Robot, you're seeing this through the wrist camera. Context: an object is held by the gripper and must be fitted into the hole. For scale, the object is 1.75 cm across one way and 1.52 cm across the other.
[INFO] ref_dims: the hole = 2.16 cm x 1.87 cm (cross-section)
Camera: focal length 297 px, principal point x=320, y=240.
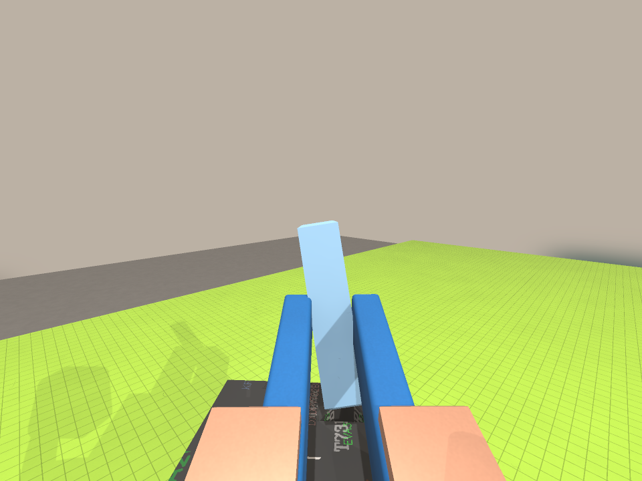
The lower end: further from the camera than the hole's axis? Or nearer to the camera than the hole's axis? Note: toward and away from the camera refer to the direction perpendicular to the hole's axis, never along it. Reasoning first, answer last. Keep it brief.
Lower end at x=345, y=403, hole at x=344, y=410
Gap along the axis ≈ 8.2 mm
Pushed straight in, it lands at x=345, y=419
Its miss has a component of 9.6 px nearer to the camera
Scale that way ≈ 1.67 px/mm
Offset = 9.6 / 1.67 = 5.7 mm
Answer: nearer

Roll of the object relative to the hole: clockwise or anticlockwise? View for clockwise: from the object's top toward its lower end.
anticlockwise

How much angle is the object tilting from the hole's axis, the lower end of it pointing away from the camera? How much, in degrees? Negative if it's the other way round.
-11

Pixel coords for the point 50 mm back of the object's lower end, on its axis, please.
x=327, y=287

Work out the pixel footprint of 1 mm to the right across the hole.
2.2

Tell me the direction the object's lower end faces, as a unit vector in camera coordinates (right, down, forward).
[0.15, 0.99, -0.05]
